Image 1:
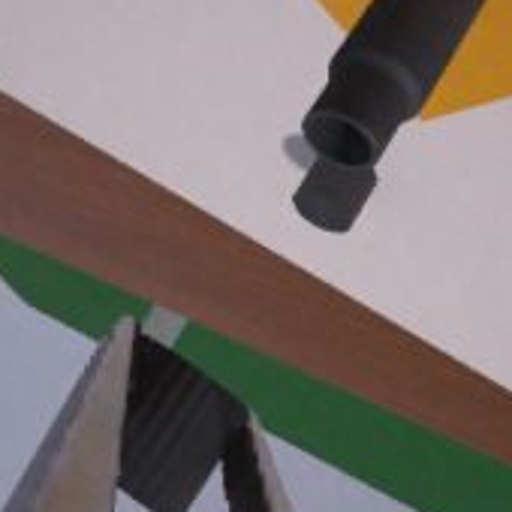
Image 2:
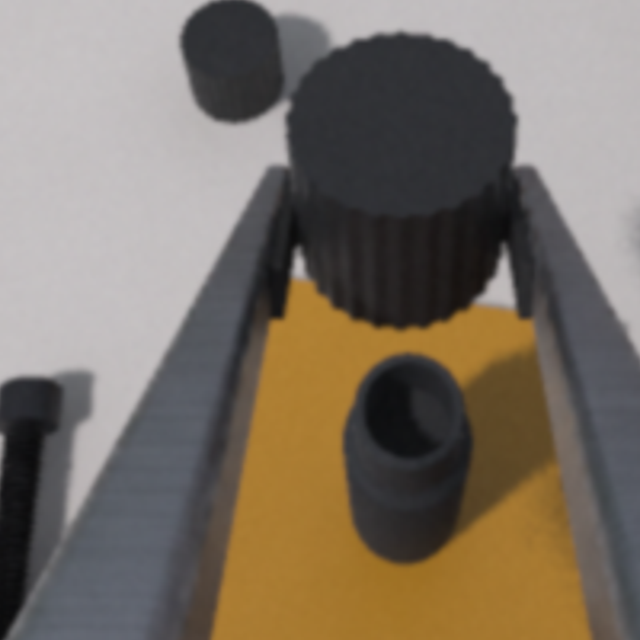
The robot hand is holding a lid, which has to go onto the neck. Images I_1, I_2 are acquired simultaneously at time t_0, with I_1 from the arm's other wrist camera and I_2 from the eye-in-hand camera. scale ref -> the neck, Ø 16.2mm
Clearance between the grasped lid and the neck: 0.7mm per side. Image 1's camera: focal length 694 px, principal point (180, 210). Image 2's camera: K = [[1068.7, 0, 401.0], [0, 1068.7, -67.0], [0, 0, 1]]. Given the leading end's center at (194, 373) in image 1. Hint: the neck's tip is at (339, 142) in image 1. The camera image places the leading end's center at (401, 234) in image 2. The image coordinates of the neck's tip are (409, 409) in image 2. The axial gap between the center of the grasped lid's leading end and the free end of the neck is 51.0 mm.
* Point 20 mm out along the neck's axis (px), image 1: (287, 222)
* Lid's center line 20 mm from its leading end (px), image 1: (121, 478)
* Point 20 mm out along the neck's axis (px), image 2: (411, 361)
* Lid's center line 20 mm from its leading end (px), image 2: (401, 119)
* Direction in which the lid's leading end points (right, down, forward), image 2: [0.00, 0.74, 0.67]
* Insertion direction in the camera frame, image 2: [-0.01, 0.65, 0.76]
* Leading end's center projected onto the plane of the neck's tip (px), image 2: (398, 385)
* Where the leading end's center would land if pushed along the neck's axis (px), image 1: (335, 151)
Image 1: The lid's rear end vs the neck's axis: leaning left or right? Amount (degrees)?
Left, 2.1°
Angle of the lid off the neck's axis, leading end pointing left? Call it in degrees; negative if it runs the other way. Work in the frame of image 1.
-2.1
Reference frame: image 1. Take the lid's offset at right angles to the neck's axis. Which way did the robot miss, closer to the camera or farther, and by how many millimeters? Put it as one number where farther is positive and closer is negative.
+4 mm
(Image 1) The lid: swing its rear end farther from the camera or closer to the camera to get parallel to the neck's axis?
Closer
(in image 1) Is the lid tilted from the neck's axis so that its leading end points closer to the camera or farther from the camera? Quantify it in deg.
Closer, 7.4°
